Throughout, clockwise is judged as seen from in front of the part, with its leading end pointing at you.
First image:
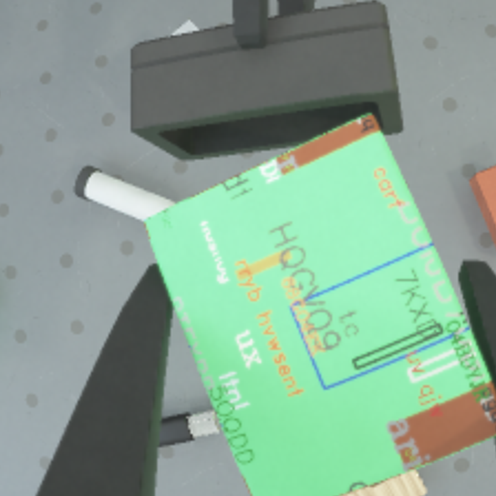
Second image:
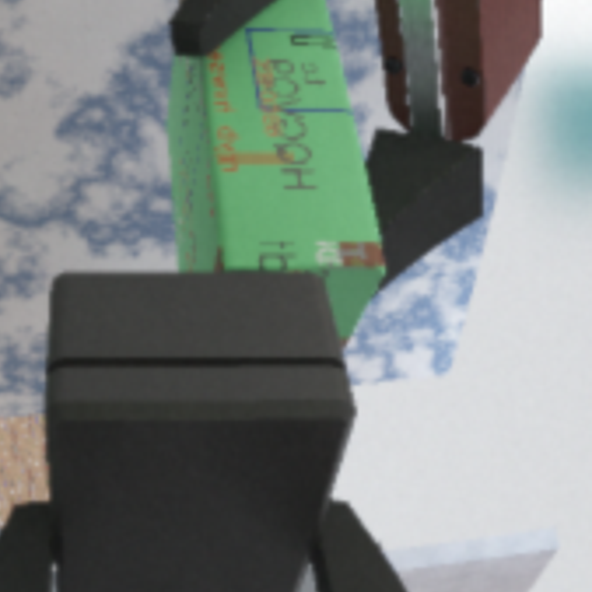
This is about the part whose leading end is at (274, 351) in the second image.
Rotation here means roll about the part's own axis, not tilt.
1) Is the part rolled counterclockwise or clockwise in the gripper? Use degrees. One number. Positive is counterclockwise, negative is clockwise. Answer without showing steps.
-16

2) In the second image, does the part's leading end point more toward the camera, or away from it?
Toward

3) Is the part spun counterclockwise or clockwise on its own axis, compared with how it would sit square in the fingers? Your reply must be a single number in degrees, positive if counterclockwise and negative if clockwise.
-16
